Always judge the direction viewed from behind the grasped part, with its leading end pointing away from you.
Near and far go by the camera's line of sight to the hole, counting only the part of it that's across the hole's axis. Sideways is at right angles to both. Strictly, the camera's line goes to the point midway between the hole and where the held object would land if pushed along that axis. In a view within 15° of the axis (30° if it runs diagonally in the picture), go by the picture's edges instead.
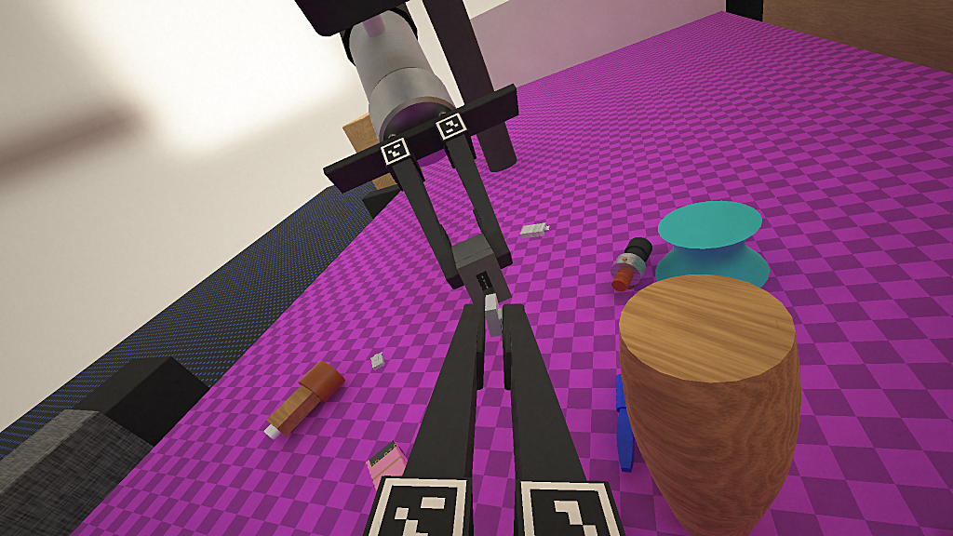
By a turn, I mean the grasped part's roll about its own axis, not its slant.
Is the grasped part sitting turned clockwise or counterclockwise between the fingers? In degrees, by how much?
Counterclockwise, 13°
